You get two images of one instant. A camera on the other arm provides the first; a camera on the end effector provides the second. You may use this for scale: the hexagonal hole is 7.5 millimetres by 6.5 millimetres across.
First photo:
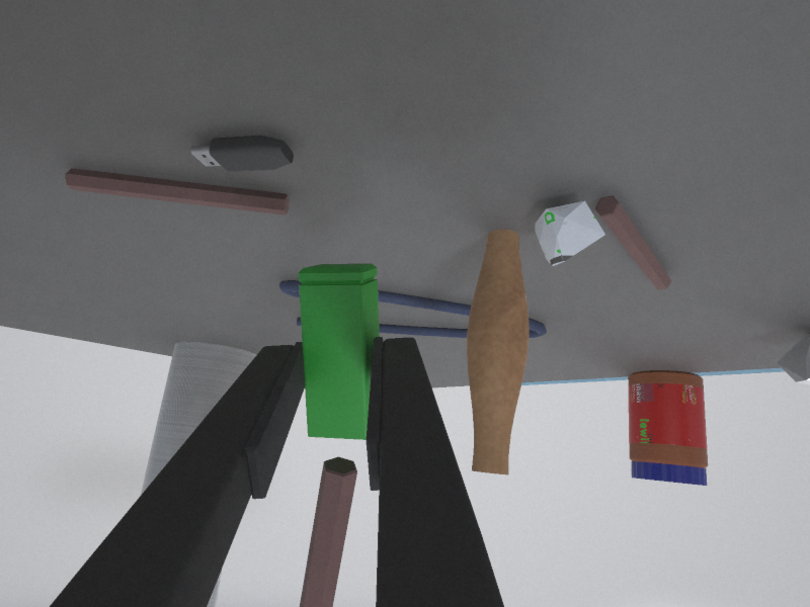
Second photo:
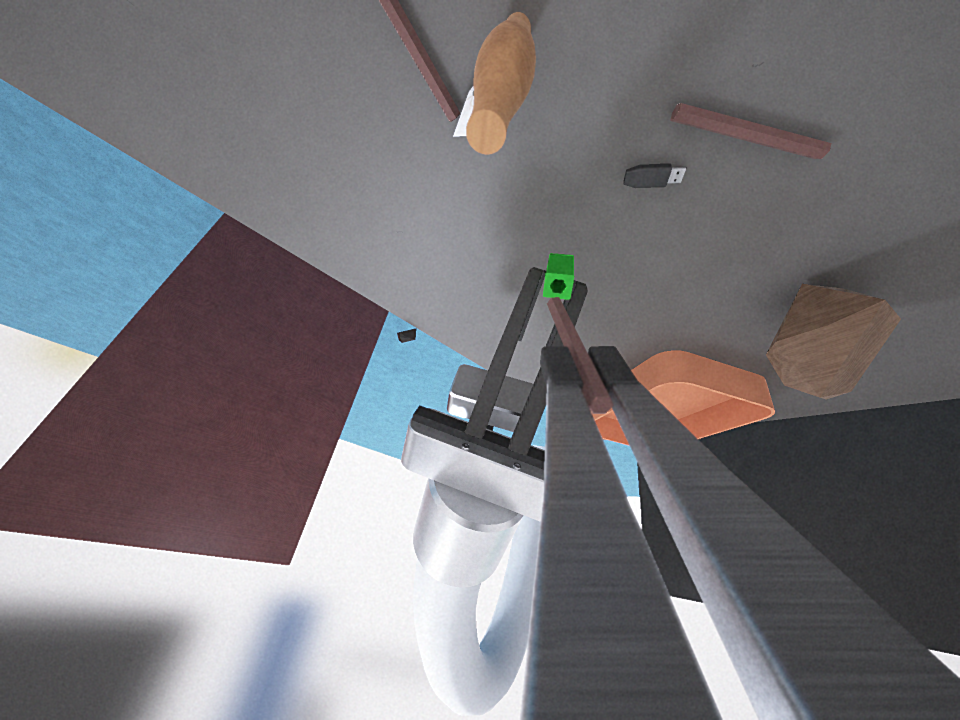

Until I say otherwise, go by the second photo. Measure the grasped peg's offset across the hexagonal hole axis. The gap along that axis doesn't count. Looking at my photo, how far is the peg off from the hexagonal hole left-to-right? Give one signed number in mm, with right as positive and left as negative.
-0.9 mm

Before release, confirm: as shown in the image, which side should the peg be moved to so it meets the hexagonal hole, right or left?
Right

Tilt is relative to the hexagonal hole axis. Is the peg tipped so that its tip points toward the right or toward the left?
Its tip points toward the left.

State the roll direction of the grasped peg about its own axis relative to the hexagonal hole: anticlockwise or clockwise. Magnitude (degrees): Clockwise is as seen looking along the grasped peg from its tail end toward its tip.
Anticlockwise, 2 degrees

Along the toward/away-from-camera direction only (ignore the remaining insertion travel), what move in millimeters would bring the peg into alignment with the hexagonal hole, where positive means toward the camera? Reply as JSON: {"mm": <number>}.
{"mm": 6.1}

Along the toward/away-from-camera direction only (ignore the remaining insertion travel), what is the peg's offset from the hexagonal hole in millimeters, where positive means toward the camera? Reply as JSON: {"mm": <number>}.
{"mm": -6.1}

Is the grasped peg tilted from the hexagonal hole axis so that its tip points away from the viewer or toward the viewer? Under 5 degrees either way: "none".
none

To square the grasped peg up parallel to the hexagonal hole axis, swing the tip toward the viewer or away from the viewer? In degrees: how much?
0 degrees
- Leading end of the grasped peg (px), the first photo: (340, 465)
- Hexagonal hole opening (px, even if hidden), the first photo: (346, 426)
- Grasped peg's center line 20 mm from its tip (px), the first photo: (325, 553)
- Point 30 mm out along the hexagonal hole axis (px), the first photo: (352, 559)
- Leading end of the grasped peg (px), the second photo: (554, 303)
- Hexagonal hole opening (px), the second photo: (558, 286)
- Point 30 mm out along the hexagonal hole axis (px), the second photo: (555, 314)
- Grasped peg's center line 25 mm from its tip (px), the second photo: (565, 328)
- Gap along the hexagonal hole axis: 5.3 mm
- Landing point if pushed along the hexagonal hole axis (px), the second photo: (554, 298)
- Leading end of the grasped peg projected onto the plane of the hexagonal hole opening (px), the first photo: (339, 439)
